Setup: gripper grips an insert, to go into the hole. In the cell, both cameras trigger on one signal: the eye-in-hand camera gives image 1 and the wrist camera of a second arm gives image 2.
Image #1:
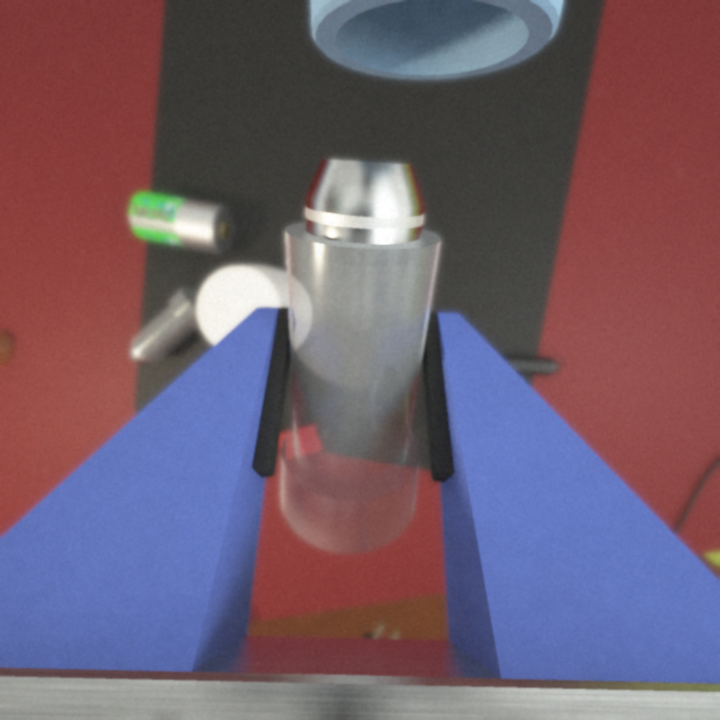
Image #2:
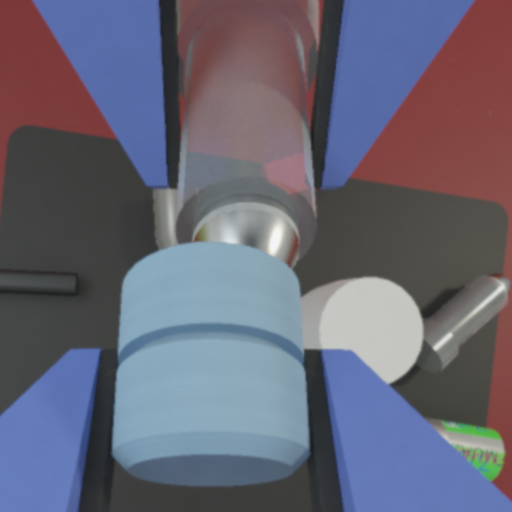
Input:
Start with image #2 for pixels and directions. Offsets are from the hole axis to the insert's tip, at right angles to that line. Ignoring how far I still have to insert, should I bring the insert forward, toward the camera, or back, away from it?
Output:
I should bring it forward.
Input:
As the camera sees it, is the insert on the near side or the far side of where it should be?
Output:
the far side
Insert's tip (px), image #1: (367, 161)
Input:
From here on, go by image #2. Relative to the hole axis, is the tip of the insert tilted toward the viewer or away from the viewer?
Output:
Toward
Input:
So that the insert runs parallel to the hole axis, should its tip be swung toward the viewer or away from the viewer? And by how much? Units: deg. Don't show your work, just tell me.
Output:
Away, 5°
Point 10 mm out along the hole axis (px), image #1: (418, 159)
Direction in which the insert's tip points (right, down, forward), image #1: [0.06, -0.87, -0.49]
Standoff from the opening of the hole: 9.4 mm
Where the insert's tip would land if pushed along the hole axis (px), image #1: (370, 78)
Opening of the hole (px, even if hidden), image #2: (210, 294)
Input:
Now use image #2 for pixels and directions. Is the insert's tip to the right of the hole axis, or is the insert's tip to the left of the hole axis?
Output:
Right
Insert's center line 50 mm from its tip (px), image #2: (244, 75)
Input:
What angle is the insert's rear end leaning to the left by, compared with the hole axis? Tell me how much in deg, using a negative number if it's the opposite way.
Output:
-1
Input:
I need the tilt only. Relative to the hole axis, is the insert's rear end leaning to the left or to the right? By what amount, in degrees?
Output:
Right, 1°
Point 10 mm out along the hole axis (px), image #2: (210, 231)
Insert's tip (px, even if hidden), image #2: (245, 279)
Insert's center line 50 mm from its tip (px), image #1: (351, 435)
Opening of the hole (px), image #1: (428, 45)
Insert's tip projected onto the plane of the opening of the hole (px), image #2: (246, 332)
